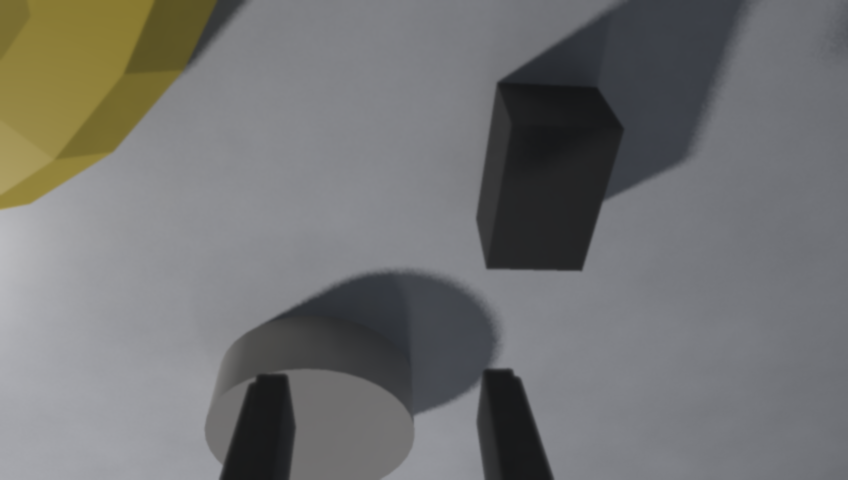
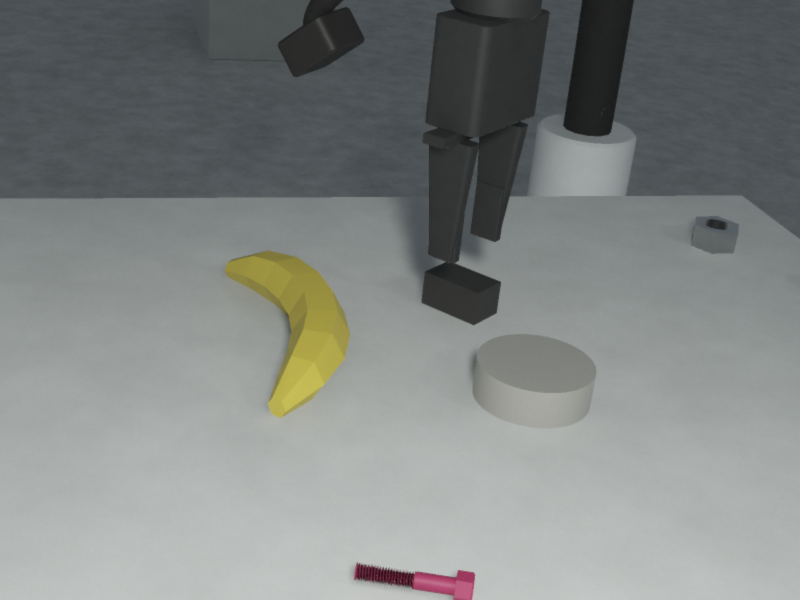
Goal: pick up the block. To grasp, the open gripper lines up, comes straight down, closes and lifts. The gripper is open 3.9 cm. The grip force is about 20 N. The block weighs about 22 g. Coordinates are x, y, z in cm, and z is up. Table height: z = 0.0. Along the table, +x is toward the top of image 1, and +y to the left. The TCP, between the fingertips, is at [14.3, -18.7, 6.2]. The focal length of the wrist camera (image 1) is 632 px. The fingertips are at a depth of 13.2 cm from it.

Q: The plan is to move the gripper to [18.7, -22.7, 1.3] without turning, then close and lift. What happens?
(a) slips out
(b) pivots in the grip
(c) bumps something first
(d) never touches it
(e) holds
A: e

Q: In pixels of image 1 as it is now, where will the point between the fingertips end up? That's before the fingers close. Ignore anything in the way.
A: [554, 97]

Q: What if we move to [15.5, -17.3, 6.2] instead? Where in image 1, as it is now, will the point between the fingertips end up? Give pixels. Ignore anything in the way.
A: [313, 360]
